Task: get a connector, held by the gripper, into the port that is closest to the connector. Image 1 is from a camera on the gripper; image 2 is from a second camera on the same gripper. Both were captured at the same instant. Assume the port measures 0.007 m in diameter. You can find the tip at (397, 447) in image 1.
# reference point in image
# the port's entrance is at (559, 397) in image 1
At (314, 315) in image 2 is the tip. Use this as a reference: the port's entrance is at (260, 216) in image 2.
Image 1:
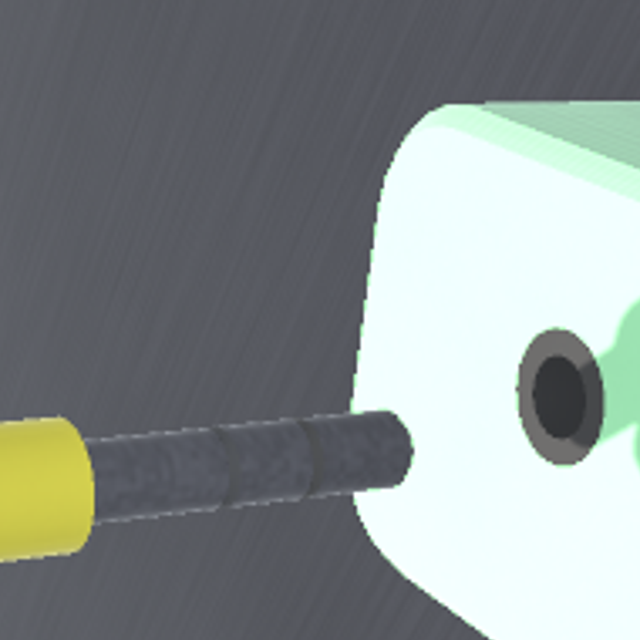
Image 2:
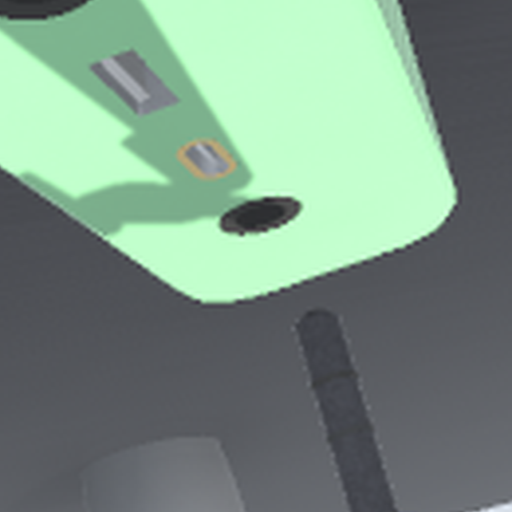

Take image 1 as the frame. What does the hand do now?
Shift the connector 3.0 mm toward the top of the picture and 1.4 mm nearer to the camera. Then push it straight in.
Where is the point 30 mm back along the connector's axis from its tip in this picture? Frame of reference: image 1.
(63, 485)
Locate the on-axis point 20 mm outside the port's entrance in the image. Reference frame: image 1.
(351, 414)
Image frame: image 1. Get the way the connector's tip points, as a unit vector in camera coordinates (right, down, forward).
[0.91, -0.09, 0.39]
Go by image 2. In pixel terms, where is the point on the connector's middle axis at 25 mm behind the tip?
(368, 493)
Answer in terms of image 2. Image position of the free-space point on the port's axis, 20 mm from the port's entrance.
(301, 357)
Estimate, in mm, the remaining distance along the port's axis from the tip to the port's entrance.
15.1 mm
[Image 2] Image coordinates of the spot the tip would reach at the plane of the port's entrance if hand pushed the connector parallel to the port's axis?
(283, 208)
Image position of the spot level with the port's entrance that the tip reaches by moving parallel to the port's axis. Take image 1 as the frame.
(552, 433)
